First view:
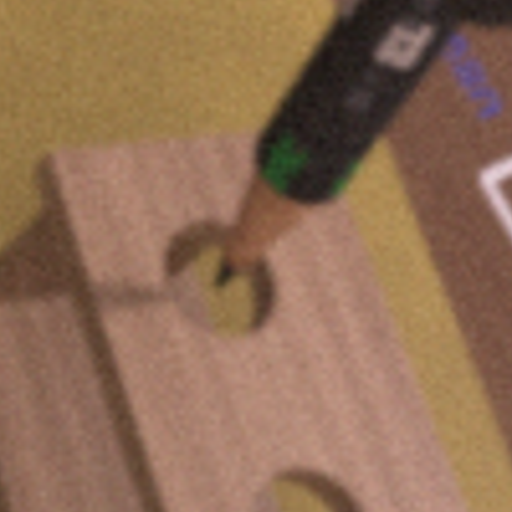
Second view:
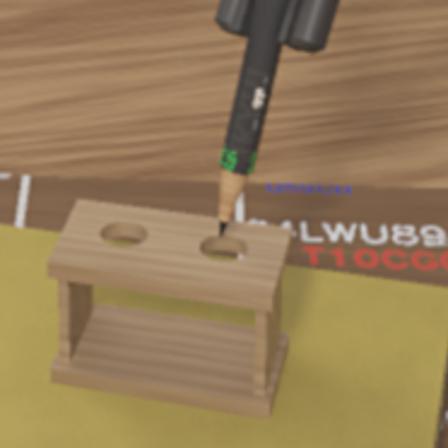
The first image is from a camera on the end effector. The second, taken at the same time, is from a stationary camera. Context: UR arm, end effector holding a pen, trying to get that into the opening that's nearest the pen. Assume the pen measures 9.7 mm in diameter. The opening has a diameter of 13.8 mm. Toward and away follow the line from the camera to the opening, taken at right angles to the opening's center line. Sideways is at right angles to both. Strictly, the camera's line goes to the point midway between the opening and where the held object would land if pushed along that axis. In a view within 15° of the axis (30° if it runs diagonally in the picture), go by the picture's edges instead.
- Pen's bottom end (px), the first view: (217, 285)
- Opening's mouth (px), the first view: (220, 278)
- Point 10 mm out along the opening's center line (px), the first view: (264, 243)
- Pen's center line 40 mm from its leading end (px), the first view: (373, 55)
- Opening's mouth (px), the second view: (223, 248)
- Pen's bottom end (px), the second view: (220, 236)
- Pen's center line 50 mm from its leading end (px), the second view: (256, 81)
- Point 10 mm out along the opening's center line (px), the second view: (224, 217)
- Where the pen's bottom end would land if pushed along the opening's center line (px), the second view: (220, 243)
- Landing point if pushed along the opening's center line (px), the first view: (207, 293)
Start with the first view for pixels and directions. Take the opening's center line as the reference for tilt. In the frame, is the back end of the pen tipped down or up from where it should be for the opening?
up
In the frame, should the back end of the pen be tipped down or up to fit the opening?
down
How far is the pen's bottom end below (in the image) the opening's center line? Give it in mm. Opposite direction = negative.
0.4
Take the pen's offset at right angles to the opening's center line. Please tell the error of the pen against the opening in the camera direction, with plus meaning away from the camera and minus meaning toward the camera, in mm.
-2.6 mm
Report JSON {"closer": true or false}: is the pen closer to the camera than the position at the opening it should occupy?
{"closer": true}
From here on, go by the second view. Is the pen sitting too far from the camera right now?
Yes
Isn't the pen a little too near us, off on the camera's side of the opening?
No
